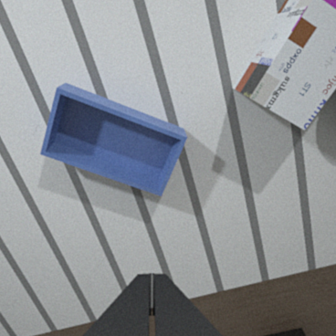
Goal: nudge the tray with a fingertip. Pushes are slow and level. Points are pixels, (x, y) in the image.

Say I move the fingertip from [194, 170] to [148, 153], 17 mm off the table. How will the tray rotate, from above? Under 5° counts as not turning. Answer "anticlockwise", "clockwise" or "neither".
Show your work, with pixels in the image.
In the image, it goes mostly left.
The center of mass is at [115, 139].
The push's line passes through the center of mass.
Pushing left, through the center of mass, slides it with almost no turn.
Answer: neither
